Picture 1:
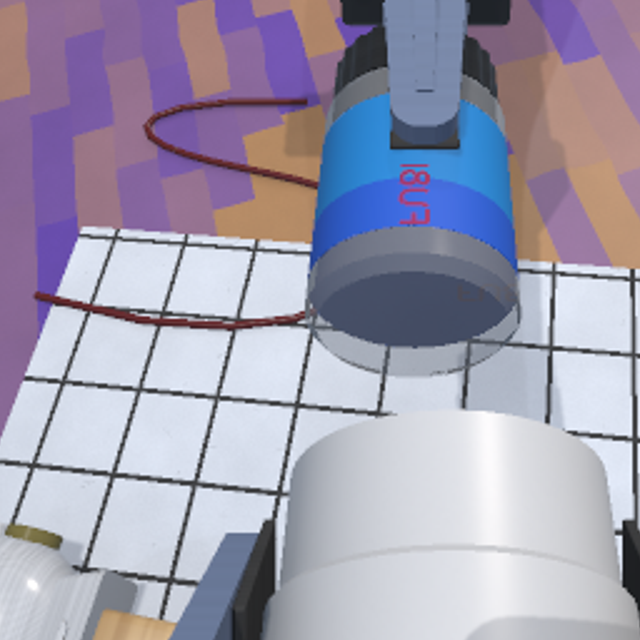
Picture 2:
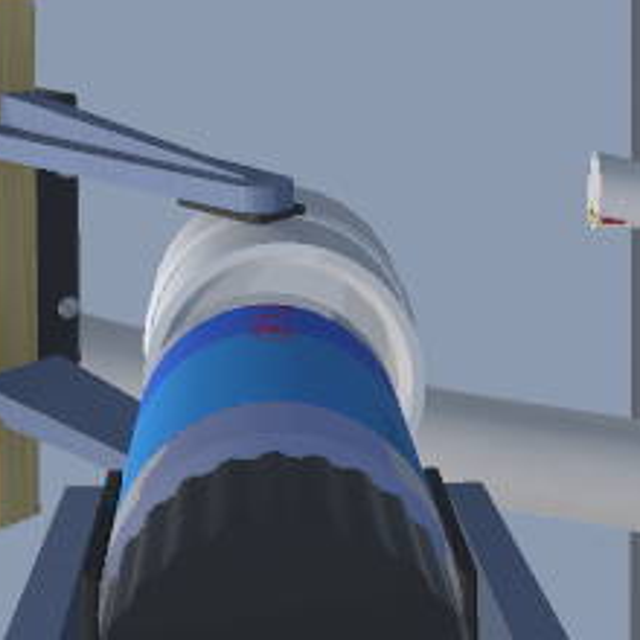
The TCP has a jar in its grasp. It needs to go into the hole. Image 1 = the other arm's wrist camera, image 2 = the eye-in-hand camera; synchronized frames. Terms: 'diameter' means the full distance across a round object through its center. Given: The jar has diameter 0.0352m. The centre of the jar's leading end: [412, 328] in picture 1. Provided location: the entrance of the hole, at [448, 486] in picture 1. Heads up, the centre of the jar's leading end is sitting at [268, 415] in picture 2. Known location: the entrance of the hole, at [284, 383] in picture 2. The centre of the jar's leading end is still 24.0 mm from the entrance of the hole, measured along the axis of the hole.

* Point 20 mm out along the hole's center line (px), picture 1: [446, 360]
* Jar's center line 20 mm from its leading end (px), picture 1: [414, 229]
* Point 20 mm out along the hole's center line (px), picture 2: [290, 440]
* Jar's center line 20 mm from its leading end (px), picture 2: [272, 487]
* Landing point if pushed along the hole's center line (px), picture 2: [264, 350]
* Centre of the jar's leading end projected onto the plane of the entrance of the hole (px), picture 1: [410, 476]
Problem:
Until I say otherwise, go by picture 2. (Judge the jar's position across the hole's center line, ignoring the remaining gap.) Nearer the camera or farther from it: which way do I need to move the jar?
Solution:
Farther from it.
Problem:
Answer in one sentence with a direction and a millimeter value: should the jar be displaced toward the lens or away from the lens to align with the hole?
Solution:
It should be displaced 5.6 mm away from the lens.
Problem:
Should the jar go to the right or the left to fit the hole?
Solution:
It should go to the right.
